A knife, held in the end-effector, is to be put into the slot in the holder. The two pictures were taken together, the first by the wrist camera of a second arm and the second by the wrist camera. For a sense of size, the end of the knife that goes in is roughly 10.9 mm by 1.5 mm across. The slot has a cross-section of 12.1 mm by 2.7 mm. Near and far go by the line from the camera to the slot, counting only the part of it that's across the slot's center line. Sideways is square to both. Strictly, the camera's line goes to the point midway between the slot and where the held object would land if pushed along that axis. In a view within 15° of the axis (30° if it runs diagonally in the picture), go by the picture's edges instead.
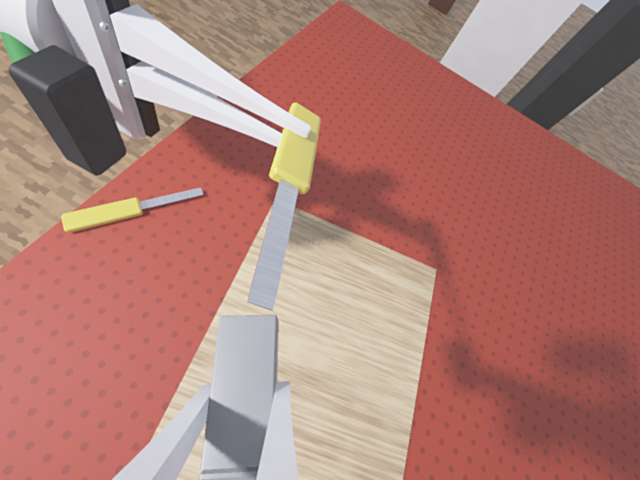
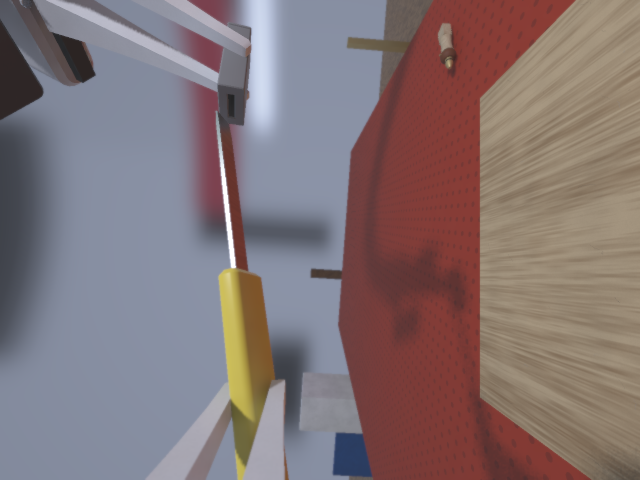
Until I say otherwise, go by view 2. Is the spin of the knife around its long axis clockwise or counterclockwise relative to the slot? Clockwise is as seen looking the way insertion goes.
Counterclockwise

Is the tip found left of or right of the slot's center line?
Left

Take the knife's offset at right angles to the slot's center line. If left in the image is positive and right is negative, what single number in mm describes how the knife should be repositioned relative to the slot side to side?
-3.0 mm

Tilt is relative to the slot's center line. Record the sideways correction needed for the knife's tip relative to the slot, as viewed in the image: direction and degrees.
Right, 12°

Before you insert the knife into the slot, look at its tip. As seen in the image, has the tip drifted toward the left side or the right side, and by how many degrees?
The left side, 12 degrees

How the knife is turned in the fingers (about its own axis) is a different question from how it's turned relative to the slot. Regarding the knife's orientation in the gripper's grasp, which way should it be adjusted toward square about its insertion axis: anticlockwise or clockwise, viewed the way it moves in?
Clockwise

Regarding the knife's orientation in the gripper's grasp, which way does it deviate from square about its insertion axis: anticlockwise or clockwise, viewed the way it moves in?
Anticlockwise

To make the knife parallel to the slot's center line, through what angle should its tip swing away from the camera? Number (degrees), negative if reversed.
6

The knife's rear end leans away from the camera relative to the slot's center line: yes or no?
Yes

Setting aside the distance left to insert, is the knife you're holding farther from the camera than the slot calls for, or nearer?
Farther

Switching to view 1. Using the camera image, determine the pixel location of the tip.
(260, 306)

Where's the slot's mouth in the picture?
(250, 318)

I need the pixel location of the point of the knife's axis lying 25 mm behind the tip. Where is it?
(272, 254)

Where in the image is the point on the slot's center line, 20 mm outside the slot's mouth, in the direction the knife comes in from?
(254, 270)

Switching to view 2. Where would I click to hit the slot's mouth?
(231, 106)

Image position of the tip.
(222, 118)

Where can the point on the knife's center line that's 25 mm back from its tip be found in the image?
(228, 165)

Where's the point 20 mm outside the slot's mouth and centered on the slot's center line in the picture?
(227, 138)

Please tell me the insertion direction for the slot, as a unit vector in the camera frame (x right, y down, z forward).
[-0.04, -0.89, 0.45]

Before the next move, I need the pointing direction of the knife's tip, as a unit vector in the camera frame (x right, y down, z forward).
[-0.19, -0.94, 0.28]

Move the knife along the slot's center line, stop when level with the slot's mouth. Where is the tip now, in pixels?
(223, 112)

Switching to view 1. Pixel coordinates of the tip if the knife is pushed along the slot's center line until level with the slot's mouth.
(259, 316)

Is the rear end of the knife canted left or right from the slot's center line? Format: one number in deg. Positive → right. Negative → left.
9
